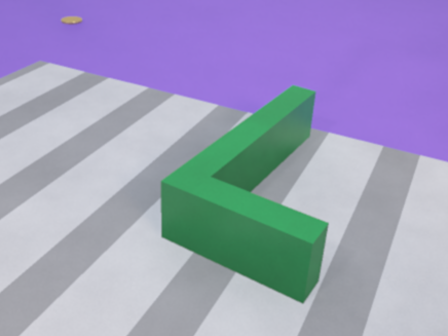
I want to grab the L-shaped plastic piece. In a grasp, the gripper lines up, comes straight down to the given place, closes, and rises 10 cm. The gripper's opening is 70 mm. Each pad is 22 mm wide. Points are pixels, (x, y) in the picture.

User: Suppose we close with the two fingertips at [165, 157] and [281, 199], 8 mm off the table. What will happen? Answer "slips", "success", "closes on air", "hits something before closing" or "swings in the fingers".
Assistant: success
